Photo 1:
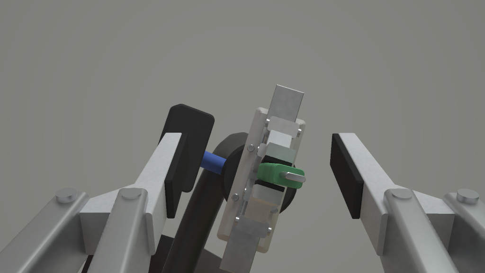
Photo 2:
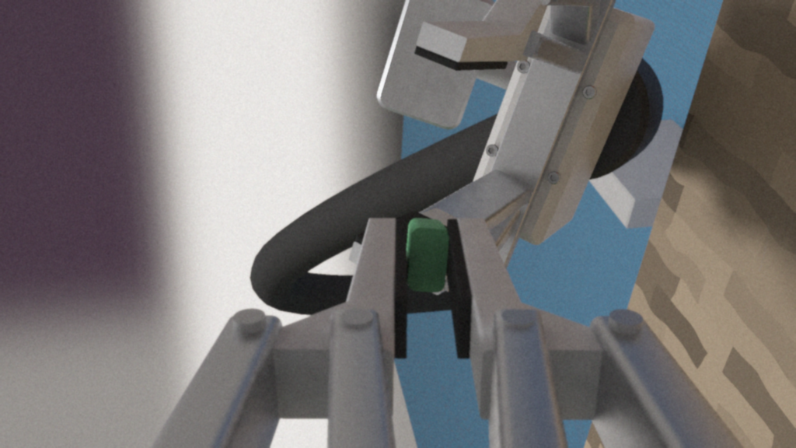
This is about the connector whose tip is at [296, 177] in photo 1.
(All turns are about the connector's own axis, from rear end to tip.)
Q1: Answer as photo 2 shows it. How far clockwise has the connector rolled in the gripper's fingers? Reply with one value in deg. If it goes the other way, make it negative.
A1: 4.4

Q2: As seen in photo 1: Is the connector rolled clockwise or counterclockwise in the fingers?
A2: Counterclockwise

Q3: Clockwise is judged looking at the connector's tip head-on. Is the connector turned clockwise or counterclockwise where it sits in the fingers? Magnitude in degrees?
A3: 4.4 degrees counterclockwise
